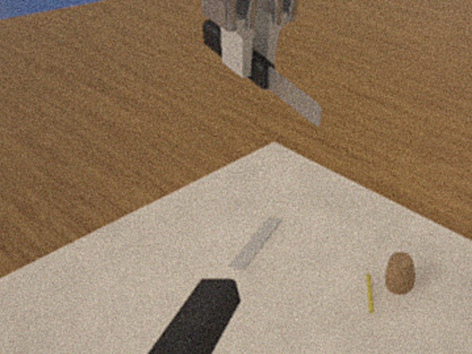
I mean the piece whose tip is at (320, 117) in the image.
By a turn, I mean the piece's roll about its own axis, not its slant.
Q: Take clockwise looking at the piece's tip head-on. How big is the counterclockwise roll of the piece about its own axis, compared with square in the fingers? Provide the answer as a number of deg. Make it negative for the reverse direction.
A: +5
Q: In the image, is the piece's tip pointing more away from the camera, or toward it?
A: toward
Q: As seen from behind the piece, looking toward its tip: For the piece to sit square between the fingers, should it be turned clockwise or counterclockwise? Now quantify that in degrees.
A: counterclockwise, 5°
